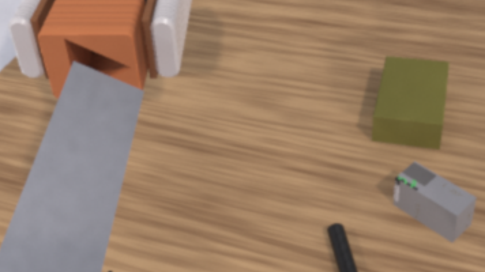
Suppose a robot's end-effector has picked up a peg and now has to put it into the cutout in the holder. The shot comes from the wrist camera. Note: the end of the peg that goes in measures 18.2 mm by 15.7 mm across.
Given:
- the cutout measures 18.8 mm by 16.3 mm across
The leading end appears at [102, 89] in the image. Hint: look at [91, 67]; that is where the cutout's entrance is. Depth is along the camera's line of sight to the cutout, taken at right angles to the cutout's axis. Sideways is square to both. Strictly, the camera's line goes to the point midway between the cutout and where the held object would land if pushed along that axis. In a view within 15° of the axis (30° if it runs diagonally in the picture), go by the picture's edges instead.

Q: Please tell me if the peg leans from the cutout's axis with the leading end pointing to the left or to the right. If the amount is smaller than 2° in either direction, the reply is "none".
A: none
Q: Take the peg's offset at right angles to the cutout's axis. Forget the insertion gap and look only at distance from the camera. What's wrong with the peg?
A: Too close to the camera.
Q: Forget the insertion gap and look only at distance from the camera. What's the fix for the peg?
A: Move it away from the camera.
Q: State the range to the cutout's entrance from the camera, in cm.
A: 18.0 cm
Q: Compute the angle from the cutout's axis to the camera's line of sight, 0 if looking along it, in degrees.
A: 39°
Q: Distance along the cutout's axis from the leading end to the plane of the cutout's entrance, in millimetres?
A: 12.4 mm
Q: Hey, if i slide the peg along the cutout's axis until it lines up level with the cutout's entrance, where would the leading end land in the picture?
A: [111, 60]
